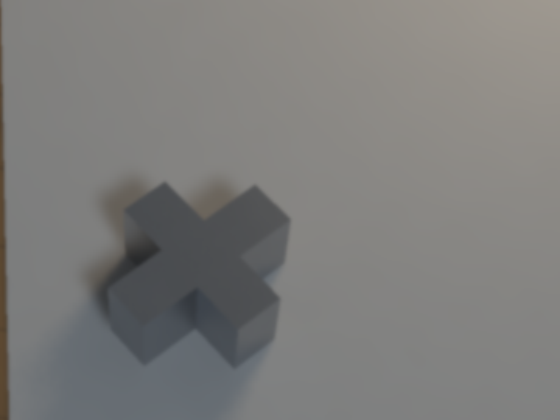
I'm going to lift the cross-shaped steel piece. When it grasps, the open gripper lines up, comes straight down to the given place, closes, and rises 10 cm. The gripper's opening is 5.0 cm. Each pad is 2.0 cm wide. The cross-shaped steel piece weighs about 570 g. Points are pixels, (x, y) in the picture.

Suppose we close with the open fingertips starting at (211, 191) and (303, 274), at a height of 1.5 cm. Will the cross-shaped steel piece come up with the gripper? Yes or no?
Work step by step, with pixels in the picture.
Way in: clear.
The fingers overlap it by 1.7 cm from their tips.
Width at the pads: 2.0 cm
Once gripped, the pads press on it head-on.
Weight: about 570 g
Center of mass: (199, 275), 2.9 cm horizontally from the middle of where it's gripped
The pads can hold that.
Answer: Yes
